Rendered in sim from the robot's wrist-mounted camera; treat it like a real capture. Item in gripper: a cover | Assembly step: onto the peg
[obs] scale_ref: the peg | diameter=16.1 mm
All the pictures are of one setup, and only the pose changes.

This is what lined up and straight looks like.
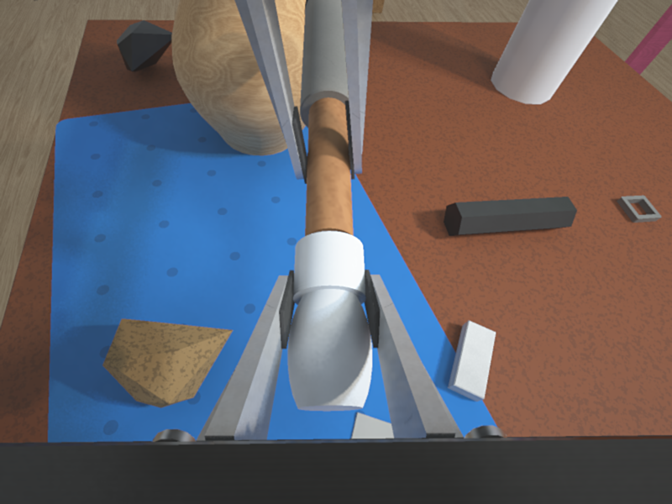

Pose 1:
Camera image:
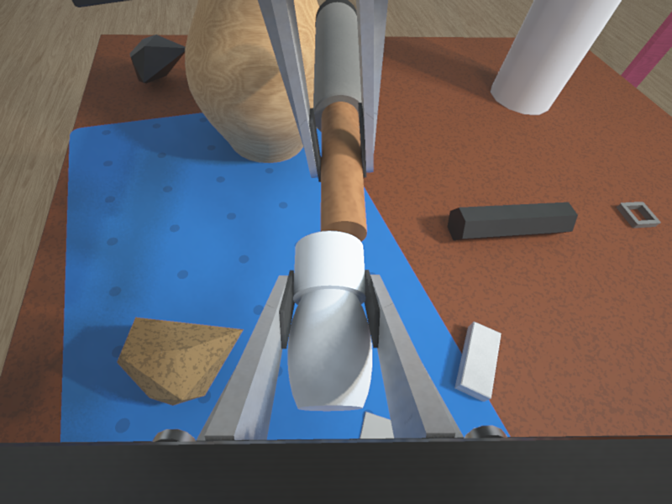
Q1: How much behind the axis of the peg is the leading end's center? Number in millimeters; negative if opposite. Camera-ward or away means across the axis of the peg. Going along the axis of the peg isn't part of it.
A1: -3.4

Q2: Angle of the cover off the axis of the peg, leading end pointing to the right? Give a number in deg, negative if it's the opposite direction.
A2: 0

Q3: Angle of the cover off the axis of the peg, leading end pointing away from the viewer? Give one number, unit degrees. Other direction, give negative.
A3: -2
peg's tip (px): (343, 234)
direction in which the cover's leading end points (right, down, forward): [-0.01, -0.87, 0.49]
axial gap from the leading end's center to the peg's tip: 7.5 mm
